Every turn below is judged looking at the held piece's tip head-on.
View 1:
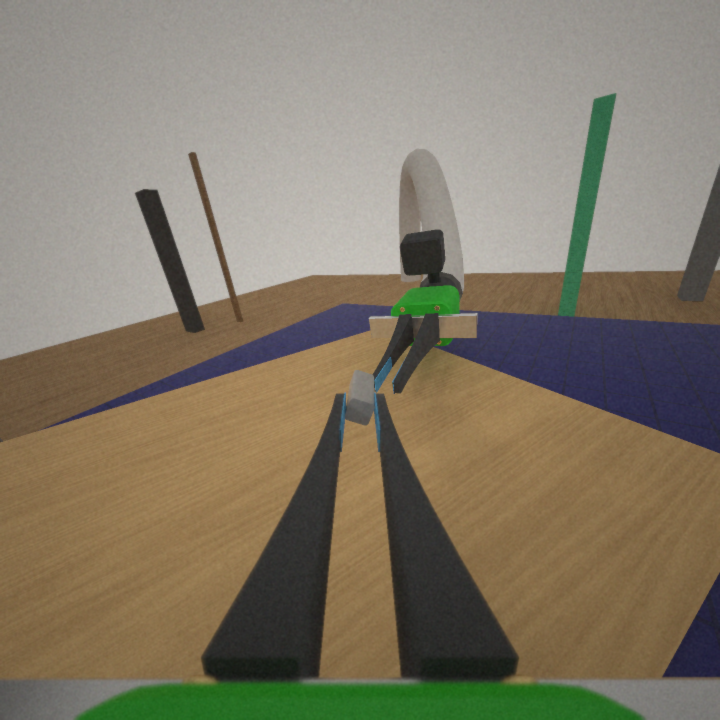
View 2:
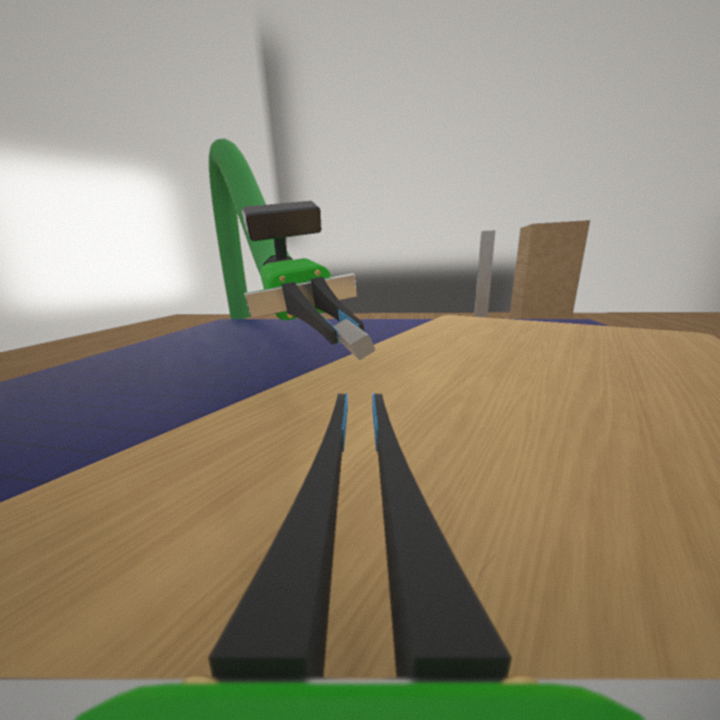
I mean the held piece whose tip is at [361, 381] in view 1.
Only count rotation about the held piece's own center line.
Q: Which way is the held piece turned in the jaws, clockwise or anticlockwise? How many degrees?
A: anticlockwise, 18 degrees
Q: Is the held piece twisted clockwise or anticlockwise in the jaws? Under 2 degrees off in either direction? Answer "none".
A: anticlockwise
